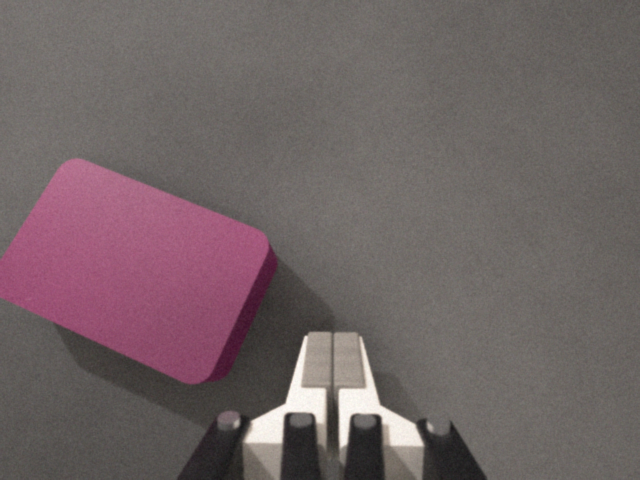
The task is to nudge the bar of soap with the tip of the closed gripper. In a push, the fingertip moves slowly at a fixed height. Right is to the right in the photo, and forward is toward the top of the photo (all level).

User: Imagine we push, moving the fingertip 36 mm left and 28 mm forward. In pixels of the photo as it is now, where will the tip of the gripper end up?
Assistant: (228, 278)

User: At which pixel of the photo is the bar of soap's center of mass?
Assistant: (145, 270)

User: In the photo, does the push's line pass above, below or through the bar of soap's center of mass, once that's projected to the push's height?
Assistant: Above it

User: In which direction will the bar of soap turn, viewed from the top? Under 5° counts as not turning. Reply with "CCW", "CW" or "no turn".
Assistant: CCW
